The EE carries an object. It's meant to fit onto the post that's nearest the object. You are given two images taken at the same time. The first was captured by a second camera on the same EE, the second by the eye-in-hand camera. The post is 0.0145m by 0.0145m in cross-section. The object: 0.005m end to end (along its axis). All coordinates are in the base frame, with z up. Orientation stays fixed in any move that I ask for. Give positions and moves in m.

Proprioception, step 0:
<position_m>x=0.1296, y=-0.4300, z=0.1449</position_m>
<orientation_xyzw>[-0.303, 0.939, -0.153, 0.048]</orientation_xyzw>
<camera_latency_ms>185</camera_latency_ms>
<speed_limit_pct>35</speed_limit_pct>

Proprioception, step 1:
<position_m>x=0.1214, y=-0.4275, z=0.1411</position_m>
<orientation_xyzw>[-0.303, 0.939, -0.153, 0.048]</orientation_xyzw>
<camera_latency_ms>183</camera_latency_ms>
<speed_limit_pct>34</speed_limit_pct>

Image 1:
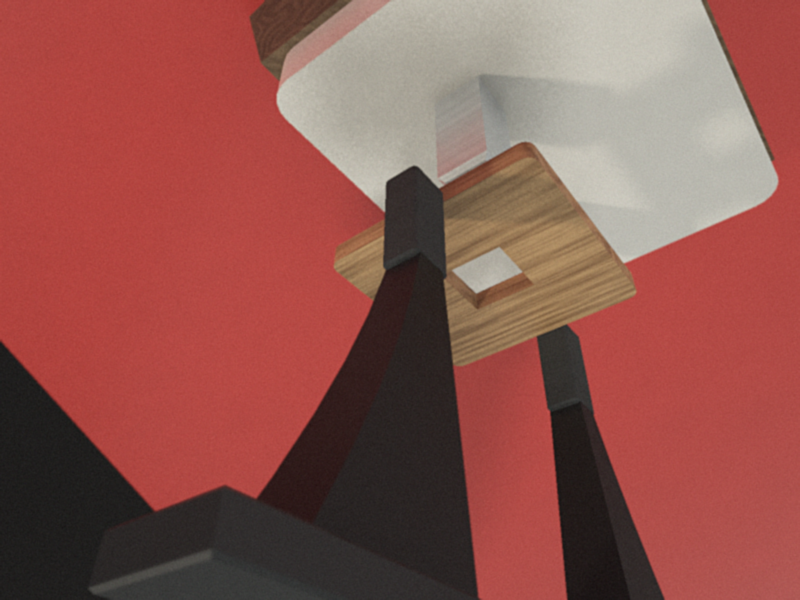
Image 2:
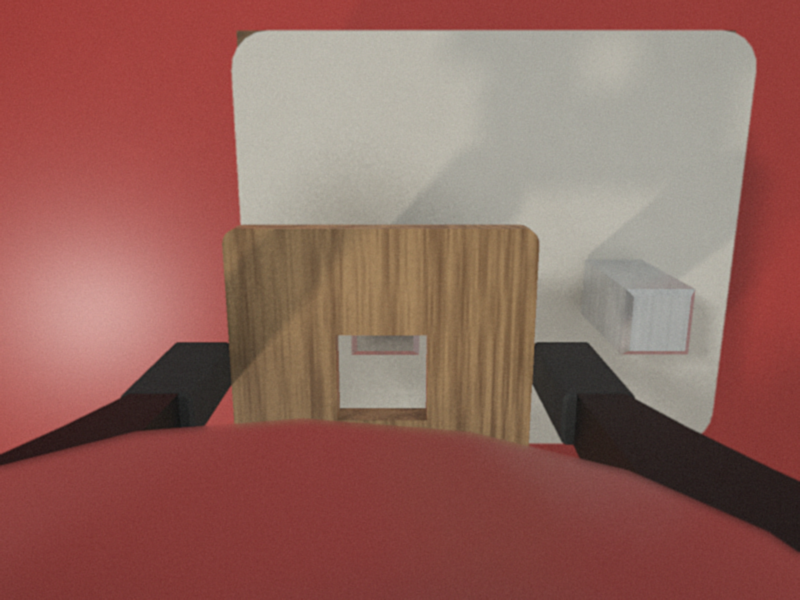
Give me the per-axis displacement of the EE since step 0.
x=-0.0082, y=0.0025, z=-0.0038
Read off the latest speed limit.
34%
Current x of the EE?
0.1214
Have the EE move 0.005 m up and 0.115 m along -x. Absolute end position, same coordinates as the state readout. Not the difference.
x=0.0064, y=-0.4275, z=0.1461
